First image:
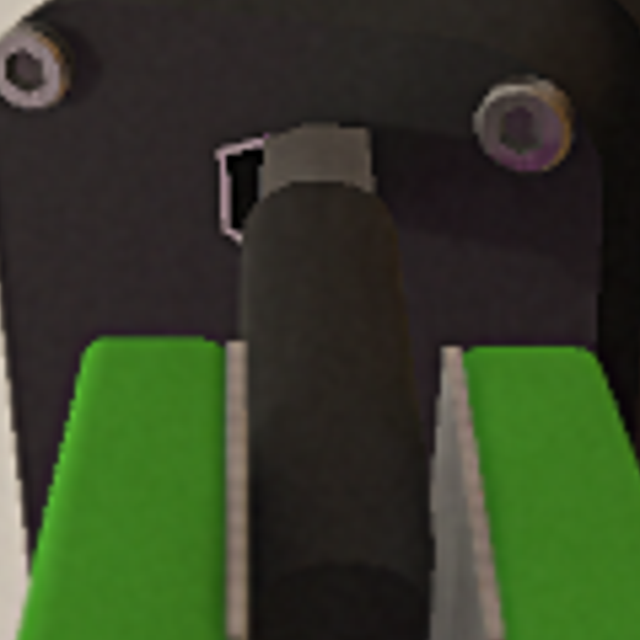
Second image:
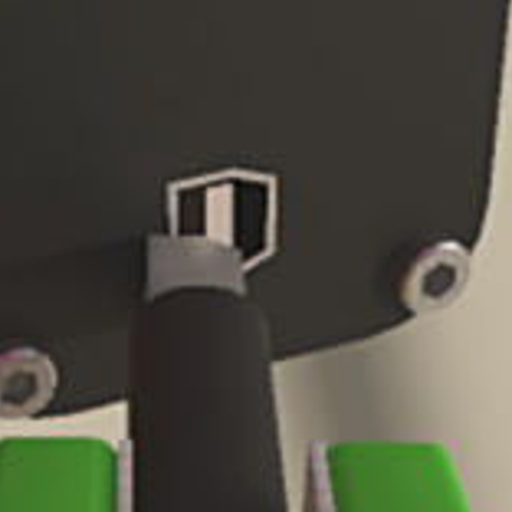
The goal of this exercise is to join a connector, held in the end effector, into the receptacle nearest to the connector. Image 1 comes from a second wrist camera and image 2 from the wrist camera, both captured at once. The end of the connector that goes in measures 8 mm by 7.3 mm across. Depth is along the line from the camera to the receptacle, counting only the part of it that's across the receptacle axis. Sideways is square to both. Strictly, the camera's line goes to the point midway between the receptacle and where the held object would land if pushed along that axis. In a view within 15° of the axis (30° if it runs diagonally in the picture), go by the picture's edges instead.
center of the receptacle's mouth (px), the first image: (278, 198)
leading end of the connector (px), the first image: (312, 173)
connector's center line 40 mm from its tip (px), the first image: (333, 510)
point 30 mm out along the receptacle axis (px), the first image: (106, 395)
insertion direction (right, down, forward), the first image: [0.40, -0.53, 0.75]
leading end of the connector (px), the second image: (192, 280)
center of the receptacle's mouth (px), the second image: (222, 227)
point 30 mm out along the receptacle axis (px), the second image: (401, 427)
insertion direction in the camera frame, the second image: [-0.34, -0.60, 0.72]
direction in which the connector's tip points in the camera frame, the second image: [0.03, -0.61, 0.79]
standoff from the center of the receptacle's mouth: 1.5 mm
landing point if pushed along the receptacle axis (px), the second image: (185, 270)
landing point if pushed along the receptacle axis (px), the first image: (320, 165)

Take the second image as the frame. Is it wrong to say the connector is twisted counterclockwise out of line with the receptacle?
Yes

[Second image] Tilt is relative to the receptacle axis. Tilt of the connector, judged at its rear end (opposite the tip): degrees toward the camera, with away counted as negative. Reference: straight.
15°

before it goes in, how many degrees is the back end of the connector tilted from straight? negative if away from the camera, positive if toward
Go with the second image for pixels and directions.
+15°

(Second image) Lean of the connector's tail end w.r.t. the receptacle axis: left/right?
left

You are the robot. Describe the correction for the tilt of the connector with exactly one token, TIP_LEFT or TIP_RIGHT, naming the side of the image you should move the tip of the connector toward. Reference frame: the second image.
TIP_LEFT

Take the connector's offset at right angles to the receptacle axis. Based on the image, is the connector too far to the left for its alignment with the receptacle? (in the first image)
No

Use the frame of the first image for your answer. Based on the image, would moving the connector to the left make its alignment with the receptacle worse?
No

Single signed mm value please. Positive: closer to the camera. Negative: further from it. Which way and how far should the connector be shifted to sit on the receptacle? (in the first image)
-4.5

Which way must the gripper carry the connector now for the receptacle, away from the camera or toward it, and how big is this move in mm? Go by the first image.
Away from the camera, 4.5 mm.
